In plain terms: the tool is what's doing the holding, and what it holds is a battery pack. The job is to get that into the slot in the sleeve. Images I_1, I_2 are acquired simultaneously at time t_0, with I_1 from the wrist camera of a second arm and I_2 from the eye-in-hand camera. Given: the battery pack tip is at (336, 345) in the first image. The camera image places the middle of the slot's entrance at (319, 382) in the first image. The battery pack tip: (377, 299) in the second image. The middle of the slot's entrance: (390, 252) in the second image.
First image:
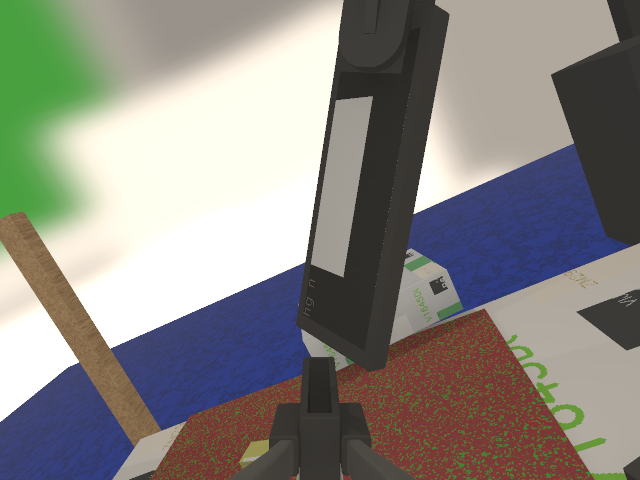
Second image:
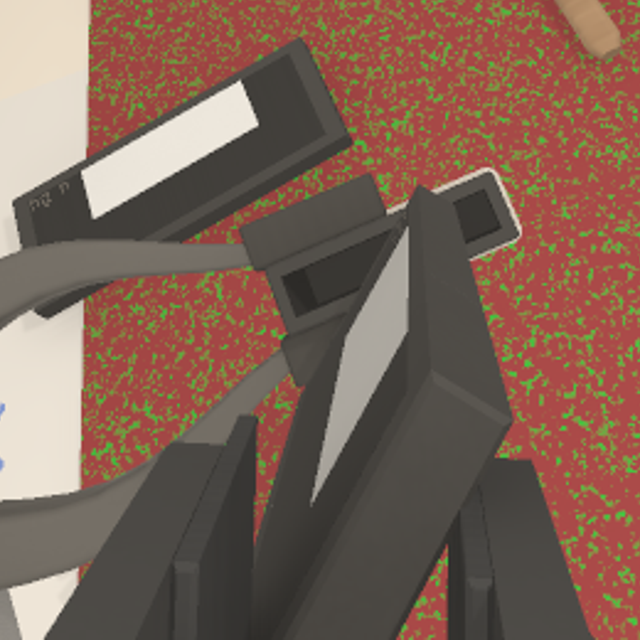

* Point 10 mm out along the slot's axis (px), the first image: (319, 352)
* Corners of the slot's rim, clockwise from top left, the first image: (309, 358), (328, 358), (332, 412), (307, 413)
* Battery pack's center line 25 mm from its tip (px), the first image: (349, 266)
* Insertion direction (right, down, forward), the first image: [0.00, 0.99, 0.12]
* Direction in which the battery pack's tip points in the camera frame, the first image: [-0.15, 0.98, 0.13]
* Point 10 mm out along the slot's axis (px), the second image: (385, 255)
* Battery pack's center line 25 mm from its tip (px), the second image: (371, 345)
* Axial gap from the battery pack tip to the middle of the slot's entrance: 0.0133 m
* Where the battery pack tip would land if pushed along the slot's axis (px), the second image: (384, 292)
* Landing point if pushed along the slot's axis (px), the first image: (336, 387)
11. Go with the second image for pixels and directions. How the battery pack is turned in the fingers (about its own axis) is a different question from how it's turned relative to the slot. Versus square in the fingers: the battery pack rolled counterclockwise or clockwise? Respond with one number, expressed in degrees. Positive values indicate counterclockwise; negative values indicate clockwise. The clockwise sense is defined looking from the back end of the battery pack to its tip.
-28
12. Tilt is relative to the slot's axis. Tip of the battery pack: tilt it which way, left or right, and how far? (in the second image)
3° to the right
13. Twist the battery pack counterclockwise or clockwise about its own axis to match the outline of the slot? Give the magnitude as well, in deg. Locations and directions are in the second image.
37° clockwise
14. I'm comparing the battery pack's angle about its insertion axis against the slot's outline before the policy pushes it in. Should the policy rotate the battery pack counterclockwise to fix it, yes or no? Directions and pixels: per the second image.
No.
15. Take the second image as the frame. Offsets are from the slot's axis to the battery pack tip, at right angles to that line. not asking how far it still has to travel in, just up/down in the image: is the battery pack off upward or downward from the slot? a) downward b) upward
a
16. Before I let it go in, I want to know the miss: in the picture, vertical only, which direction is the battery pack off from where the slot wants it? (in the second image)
Down
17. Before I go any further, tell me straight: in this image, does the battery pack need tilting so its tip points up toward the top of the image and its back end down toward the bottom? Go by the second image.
No
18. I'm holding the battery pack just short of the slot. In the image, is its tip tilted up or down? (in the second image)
Up
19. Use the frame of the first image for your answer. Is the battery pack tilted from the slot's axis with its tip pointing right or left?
Left
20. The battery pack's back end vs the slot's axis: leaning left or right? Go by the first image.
Right
